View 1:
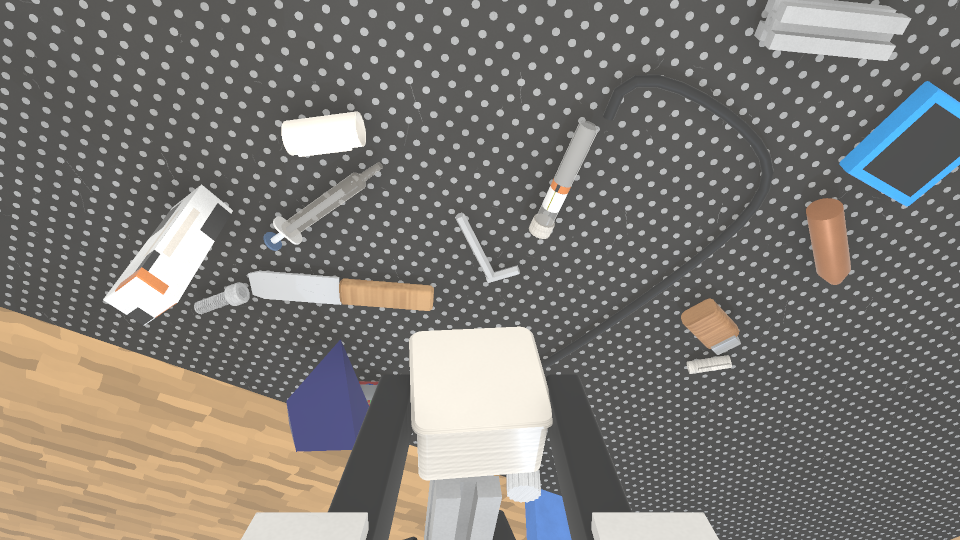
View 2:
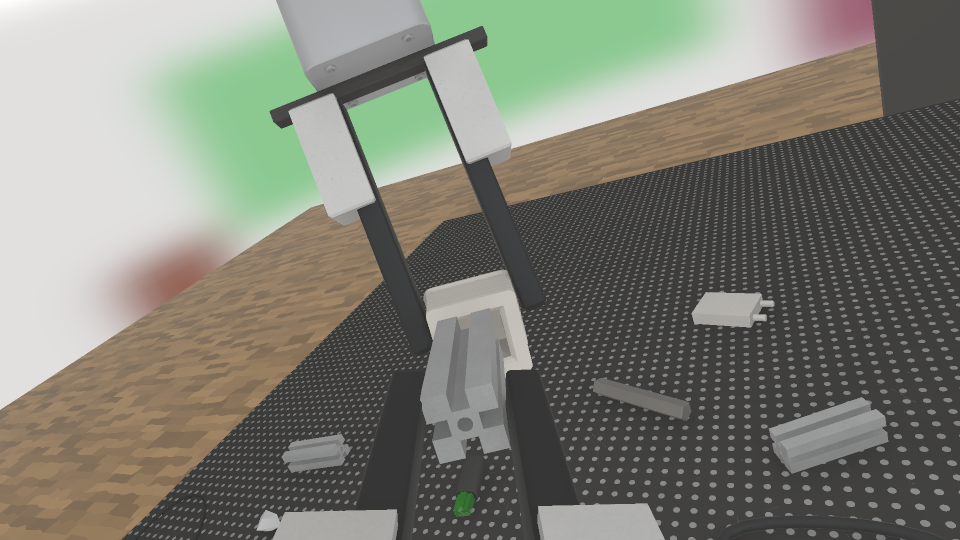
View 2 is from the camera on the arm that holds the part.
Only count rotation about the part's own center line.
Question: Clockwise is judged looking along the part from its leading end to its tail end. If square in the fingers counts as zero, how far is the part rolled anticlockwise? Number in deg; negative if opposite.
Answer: -15
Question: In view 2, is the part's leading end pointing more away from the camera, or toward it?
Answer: Away
